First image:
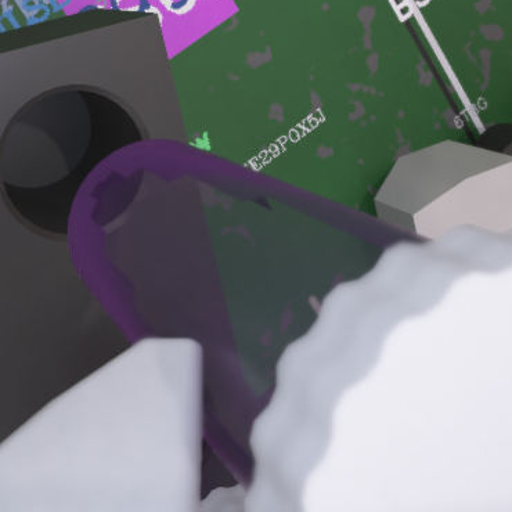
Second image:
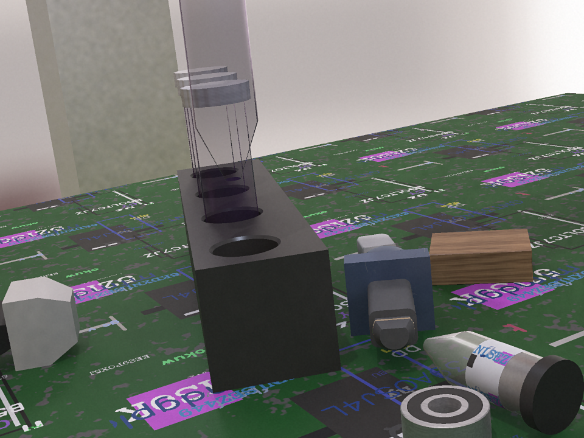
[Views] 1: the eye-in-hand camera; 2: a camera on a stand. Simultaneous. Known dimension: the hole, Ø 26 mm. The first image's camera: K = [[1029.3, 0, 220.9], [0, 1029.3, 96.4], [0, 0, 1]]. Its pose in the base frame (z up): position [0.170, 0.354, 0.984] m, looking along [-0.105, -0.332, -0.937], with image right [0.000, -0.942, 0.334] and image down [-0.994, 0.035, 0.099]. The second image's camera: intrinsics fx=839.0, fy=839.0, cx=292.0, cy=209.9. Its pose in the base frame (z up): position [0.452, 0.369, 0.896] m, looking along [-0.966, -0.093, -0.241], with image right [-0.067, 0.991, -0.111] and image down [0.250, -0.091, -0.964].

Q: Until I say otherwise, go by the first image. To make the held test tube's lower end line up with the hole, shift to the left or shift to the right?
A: Left
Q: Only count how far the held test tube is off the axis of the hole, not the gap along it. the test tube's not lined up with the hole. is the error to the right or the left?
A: to the right
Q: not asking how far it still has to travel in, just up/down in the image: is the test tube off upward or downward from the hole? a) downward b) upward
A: a
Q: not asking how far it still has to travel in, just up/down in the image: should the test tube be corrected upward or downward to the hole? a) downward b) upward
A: b
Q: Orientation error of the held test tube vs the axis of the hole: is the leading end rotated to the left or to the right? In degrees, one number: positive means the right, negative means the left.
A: +1
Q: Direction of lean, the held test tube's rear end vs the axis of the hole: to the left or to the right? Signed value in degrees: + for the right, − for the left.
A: -1
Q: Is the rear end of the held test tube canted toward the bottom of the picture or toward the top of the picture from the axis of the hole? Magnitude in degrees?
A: Up, 2 degrees
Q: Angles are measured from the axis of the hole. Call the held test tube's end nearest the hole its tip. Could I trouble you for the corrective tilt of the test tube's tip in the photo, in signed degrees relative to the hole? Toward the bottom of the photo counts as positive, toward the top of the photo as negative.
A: -2°
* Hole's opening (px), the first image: (76, 164)
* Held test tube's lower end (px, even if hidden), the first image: (121, 201)
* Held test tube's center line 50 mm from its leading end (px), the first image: (224, 278)
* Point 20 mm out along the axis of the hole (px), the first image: (101, 184)
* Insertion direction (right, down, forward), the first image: [-0.33, -0.10, 0.94]
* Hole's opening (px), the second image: (245, 245)
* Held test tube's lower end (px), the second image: (233, 179)
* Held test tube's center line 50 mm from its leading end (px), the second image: (217, 48)
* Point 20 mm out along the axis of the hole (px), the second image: (238, 196)
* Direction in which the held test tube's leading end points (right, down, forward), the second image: [0.09, 0.96, 0.27]
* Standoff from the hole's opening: 26.6 mm
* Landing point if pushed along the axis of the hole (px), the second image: (241, 244)
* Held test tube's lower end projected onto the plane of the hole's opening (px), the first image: (84, 172)
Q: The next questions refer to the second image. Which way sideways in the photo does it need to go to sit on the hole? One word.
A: right
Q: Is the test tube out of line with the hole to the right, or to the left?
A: left
